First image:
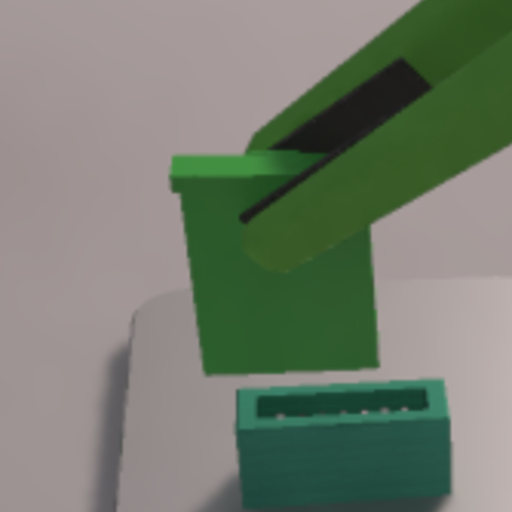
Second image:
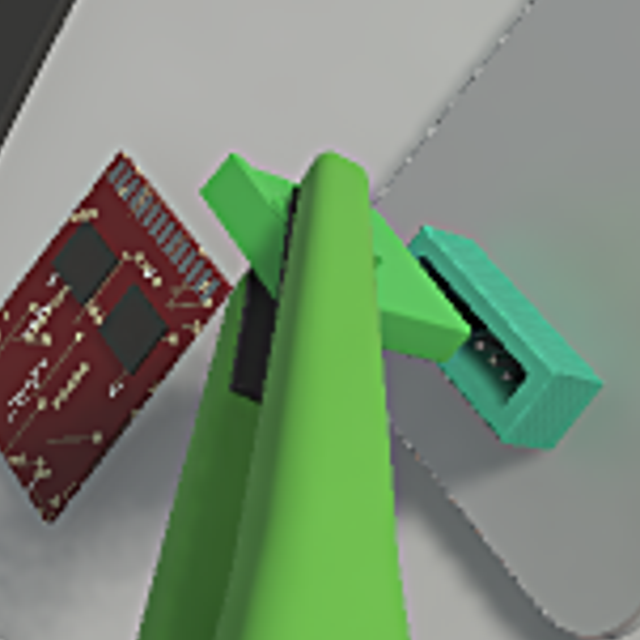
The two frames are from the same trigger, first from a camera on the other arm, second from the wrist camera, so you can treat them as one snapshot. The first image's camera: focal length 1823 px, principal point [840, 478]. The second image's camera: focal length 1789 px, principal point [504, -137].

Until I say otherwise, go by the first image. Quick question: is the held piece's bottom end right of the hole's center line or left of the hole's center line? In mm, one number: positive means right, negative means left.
-6

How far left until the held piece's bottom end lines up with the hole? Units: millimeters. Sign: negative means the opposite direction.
-6

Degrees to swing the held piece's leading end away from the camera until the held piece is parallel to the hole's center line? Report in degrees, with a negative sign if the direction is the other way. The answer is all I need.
0

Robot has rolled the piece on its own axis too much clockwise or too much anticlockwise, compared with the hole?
clockwise

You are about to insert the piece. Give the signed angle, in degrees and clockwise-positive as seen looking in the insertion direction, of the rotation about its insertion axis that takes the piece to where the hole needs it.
-2°

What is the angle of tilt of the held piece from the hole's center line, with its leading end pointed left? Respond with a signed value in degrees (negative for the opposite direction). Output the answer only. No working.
-1

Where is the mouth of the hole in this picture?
[342, 403]

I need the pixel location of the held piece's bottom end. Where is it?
[292, 363]

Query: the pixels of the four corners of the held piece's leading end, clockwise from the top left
[205, 356], [379, 349], [379, 370], [203, 377]

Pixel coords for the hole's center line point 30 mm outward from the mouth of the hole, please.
[328, 183]

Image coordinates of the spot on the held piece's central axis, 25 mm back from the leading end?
[274, 176]

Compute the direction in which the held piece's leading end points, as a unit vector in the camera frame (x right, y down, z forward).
[-0.09, 0.82, 0.57]

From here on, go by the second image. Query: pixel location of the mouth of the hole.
[460, 329]

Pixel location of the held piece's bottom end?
[409, 284]

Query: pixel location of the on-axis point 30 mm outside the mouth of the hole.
[305, 290]

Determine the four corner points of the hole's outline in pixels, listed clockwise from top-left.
[421, 252], [529, 374], [501, 410], [394, 286]

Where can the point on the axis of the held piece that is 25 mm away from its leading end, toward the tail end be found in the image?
[275, 245]

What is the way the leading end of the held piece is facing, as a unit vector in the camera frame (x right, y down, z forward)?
[0.51, 0.34, 0.79]

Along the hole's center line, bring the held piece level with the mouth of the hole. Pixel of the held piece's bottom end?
[435, 292]

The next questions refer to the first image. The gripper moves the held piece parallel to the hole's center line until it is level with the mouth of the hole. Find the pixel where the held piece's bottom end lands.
[296, 402]

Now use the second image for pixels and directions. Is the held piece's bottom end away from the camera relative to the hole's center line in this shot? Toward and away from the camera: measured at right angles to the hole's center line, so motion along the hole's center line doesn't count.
Yes
